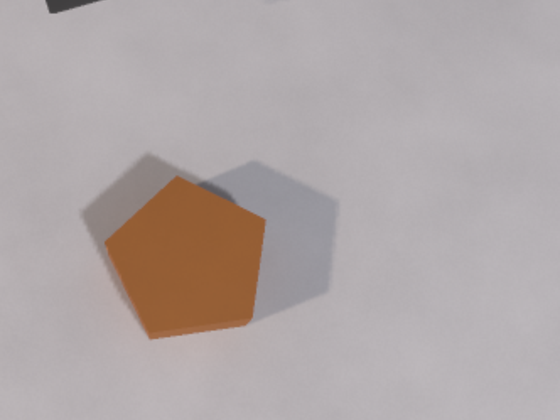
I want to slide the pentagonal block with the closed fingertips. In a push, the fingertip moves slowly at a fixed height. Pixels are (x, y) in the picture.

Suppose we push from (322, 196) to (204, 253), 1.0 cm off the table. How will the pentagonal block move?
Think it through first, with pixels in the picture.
In the picture, it goes mostly left.
The center of mass is at (188, 262).
The push's line passes through the center of mass.
Pushing left, through the center of mass, slides it with almost no turn.
Answer: It slides along with almost no turn.
